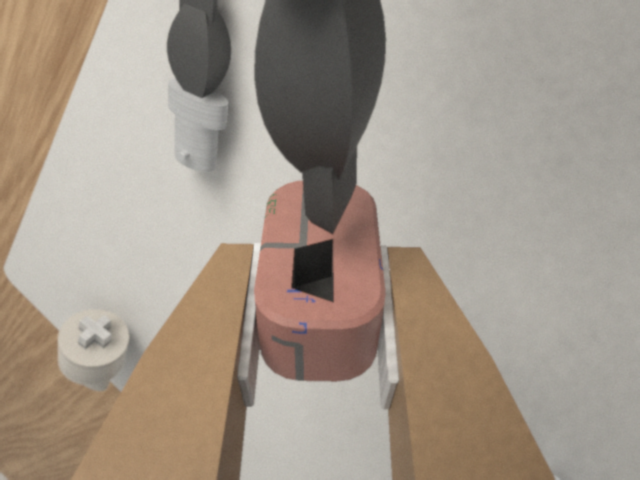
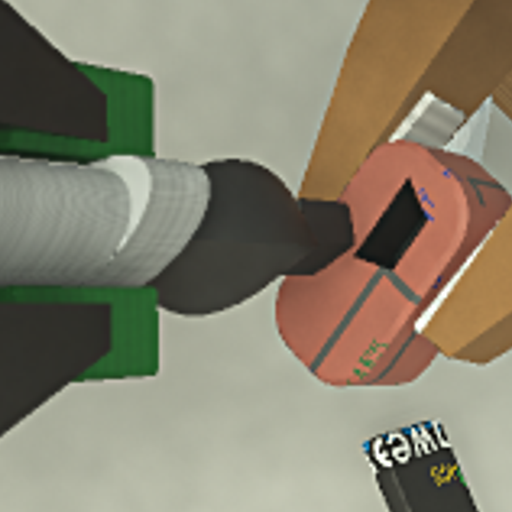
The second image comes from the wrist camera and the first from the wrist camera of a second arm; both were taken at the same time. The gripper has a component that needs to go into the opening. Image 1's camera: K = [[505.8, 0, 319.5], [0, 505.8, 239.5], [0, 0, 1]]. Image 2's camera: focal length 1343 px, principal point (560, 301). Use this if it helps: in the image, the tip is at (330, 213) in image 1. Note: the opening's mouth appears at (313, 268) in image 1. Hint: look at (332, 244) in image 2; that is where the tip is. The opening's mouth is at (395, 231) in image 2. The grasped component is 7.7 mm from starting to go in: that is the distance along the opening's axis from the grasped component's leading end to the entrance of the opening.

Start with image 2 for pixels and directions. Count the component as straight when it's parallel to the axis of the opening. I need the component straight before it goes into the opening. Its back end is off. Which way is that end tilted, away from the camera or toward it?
Toward the camera.

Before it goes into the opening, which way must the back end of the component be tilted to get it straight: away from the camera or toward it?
The back end must be tilted 2.3° away from the camera.

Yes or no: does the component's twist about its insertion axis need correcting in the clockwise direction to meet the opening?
No

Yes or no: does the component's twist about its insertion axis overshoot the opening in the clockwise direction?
Yes

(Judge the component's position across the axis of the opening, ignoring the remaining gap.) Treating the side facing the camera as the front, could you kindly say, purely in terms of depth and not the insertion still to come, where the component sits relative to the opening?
Behind it

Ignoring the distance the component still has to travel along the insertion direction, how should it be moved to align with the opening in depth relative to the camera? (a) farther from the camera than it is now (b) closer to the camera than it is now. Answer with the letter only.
b

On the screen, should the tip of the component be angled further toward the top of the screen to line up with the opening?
No

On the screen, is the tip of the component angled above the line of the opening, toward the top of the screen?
Yes
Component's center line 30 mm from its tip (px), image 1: (323, 32)
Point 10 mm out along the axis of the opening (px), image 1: (313, 224)
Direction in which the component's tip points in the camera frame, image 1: [0.04, 0.75, 0.66]
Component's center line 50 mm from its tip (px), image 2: (71, 230)
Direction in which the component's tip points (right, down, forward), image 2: [0.43, -0.01, 0.90]
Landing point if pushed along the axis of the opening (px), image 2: (363, 248)
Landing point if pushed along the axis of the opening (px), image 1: (329, 246)
